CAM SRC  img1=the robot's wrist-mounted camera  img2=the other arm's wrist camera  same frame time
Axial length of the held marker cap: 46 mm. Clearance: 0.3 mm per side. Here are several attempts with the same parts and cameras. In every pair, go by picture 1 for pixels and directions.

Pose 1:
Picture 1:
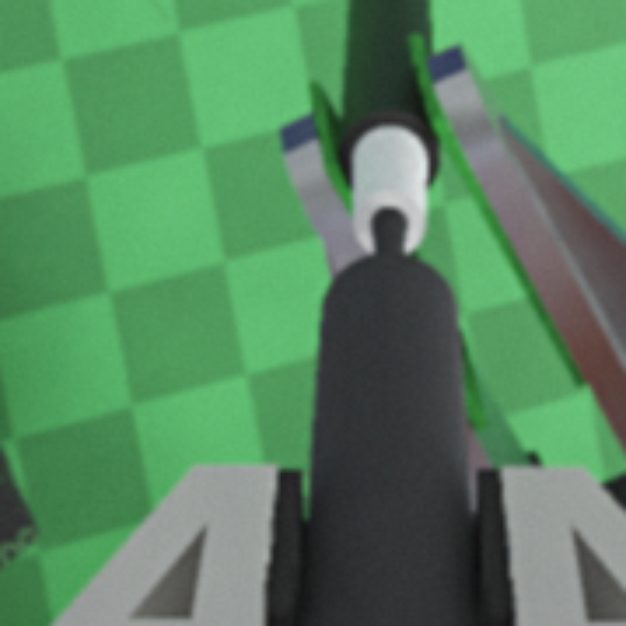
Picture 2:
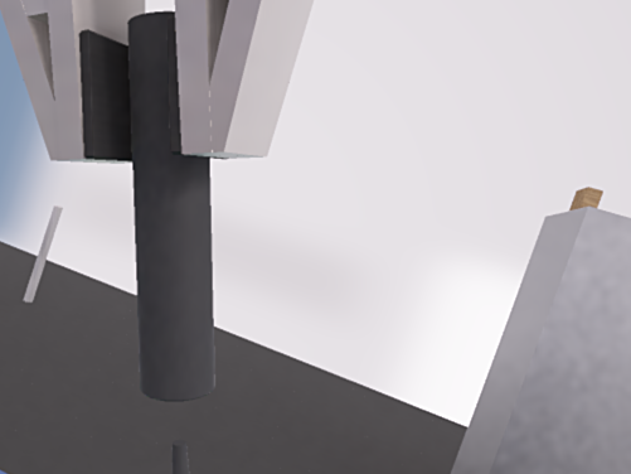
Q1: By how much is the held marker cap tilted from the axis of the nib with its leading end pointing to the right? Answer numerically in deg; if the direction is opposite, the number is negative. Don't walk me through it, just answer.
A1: 0

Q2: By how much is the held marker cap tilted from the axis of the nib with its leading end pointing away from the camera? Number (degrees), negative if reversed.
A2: 0

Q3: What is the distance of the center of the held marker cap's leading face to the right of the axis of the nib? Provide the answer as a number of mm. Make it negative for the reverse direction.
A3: 0

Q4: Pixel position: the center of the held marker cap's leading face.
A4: [389, 315]

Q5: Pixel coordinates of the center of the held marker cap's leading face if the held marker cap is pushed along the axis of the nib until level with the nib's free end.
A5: [389, 271]

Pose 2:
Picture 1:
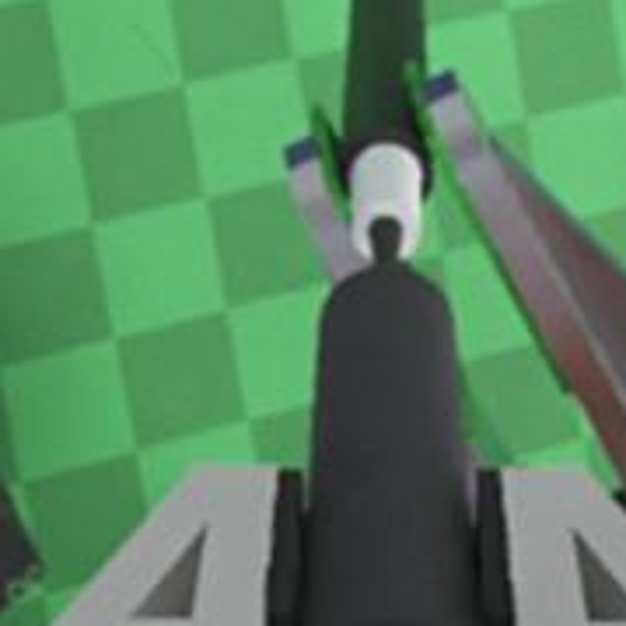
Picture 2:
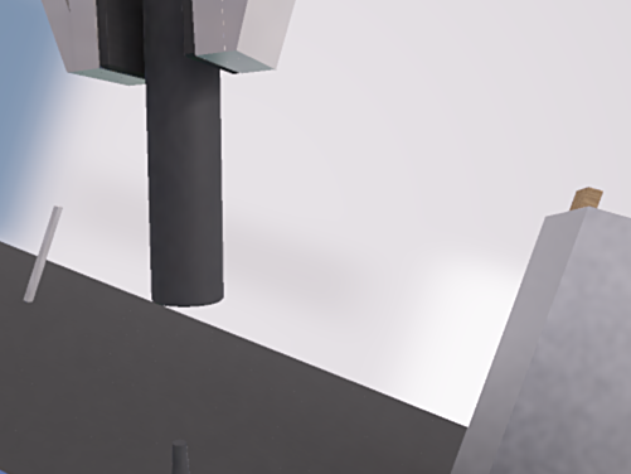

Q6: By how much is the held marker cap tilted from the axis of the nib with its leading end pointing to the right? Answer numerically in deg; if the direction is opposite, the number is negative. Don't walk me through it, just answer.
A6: 0

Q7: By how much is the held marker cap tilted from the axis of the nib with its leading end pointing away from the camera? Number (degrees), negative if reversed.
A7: 0

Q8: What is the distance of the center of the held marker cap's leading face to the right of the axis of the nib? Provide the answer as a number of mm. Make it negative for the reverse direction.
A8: 0

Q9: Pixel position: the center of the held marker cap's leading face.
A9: [386, 327]

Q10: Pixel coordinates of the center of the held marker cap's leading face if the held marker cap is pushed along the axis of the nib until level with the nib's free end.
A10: [386, 232]

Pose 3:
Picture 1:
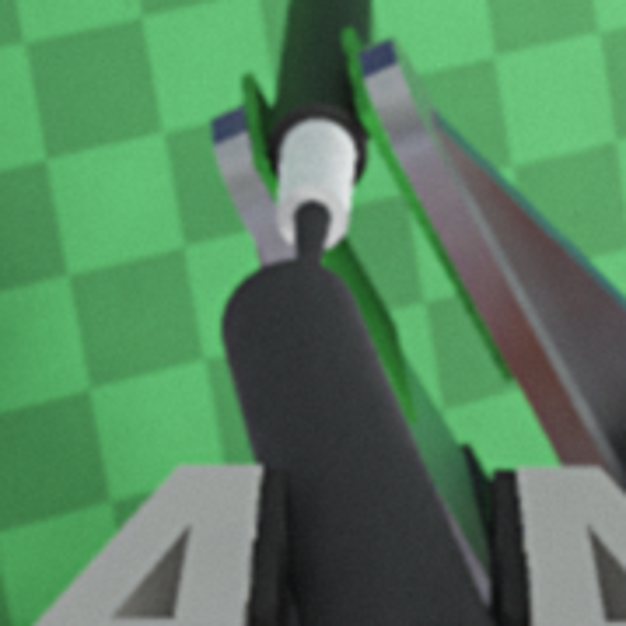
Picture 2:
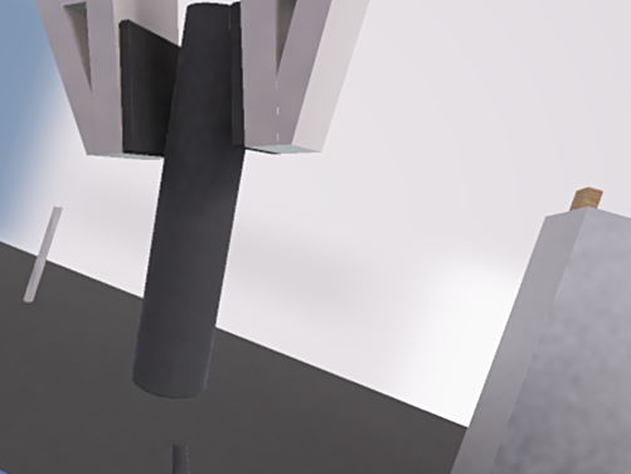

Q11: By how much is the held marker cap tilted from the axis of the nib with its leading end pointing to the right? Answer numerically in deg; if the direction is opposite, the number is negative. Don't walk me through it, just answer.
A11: -11

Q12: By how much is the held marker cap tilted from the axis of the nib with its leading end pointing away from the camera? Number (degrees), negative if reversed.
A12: +2

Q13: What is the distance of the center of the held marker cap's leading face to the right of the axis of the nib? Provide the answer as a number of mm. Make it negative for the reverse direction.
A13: -1

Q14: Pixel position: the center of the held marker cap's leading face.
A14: [288, 322]

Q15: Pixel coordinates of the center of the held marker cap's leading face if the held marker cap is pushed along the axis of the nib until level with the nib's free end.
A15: [293, 272]
